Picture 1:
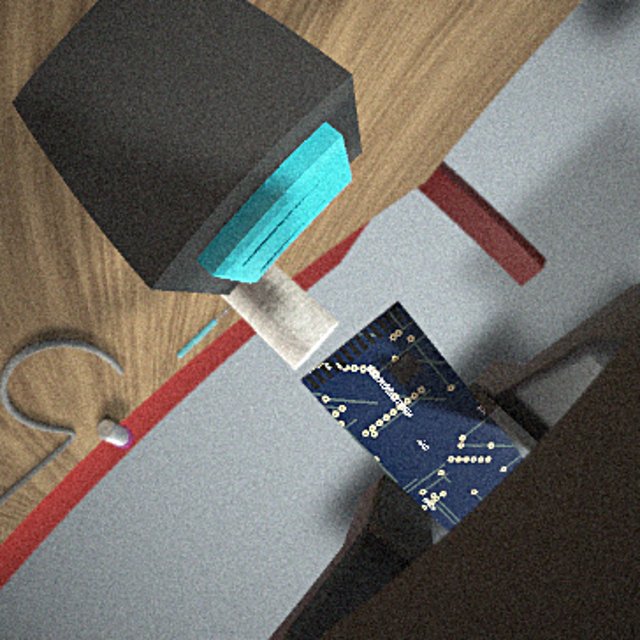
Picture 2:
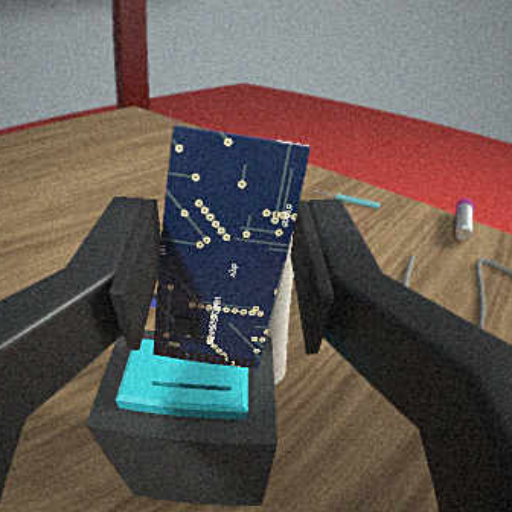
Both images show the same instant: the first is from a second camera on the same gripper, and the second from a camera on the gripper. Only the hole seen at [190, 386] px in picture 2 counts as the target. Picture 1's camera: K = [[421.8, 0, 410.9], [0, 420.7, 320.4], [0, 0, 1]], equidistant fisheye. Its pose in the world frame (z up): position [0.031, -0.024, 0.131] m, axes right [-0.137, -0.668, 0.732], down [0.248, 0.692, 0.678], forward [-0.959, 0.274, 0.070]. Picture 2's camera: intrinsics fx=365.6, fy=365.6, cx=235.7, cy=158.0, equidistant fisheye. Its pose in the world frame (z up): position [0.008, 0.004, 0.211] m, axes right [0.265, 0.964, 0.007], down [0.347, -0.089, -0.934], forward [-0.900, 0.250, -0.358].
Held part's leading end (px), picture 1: (348, 340)
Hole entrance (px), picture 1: (280, 224)
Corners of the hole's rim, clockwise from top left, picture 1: (318, 183), (319, 185), (245, 265), (242, 265)
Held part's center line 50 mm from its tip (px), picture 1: (476, 486)
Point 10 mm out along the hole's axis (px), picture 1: (307, 250)
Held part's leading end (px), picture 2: (205, 361)
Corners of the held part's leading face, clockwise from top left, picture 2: (154, 351), (257, 365), (257, 369), (153, 355)
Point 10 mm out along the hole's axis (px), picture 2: (188, 370)
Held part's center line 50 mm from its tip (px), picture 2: (234, 184)
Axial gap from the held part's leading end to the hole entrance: 33.2 mm
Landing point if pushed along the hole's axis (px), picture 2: (210, 418)
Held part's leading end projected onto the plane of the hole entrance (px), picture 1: (242, 240)
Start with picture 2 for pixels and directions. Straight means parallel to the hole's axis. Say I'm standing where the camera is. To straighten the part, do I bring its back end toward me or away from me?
Toward
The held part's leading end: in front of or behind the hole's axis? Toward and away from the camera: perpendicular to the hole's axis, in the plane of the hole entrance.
In front
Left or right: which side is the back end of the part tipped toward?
Right
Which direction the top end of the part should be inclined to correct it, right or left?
It should be inclined to the left.
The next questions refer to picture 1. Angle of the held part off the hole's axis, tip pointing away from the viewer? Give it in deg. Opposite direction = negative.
-9
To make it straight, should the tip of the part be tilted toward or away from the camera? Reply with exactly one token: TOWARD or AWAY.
AWAY
